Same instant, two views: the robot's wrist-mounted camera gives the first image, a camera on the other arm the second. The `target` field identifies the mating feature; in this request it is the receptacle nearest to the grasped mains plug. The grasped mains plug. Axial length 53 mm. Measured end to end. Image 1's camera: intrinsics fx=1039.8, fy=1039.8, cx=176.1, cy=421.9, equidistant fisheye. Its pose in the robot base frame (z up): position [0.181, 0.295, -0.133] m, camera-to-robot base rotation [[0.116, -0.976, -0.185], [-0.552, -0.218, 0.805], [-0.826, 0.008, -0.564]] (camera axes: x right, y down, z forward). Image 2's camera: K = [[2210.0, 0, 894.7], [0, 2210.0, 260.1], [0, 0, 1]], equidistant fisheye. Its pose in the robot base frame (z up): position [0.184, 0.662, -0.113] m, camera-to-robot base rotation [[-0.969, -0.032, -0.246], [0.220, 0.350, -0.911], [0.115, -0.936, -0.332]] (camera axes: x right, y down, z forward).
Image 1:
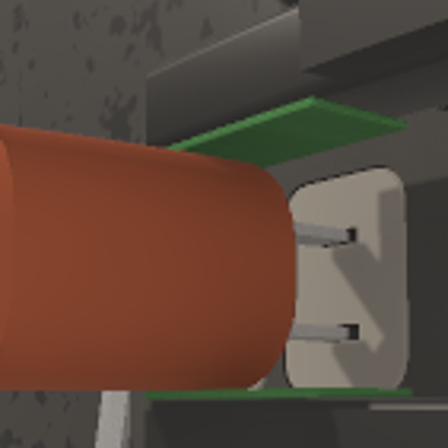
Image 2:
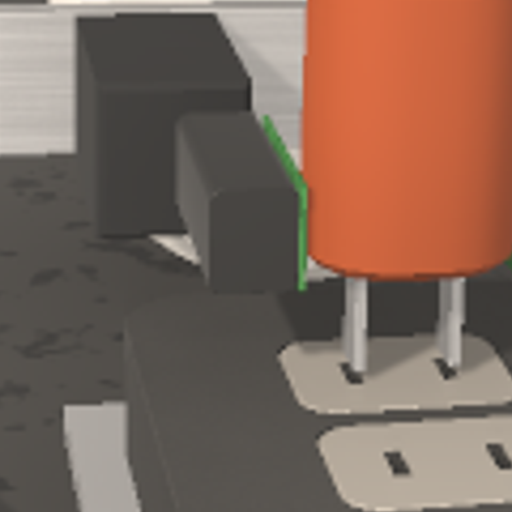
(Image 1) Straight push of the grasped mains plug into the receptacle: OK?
Yes. It's lined up and straight, so slide it straight in.
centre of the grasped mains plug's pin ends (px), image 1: (333, 286)
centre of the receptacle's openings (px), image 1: (340, 284)
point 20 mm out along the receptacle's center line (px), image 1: (219, 272)
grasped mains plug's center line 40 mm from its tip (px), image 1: (62, 262)
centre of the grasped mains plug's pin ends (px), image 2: (401, 361)
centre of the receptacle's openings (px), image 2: (398, 370)
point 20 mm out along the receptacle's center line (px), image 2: (404, 226)
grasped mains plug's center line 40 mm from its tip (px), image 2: (415, 64)
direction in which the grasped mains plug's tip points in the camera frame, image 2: [-0.12, 0.94, 0.33]
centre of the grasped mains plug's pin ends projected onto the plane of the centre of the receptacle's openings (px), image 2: (400, 370)
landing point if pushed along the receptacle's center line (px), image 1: (340, 287)
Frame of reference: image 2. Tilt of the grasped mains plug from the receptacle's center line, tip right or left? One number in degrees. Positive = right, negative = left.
0
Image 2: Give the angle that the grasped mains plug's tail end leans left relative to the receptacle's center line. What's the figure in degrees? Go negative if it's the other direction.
0
